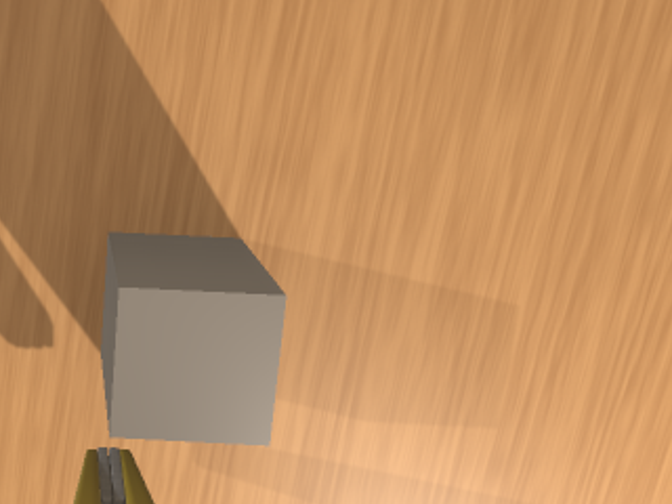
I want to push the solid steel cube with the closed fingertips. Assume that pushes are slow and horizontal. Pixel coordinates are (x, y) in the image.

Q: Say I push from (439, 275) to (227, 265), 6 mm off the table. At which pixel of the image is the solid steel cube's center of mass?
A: (181, 328)

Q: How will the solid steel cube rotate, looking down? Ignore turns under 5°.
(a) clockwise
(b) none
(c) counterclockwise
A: c
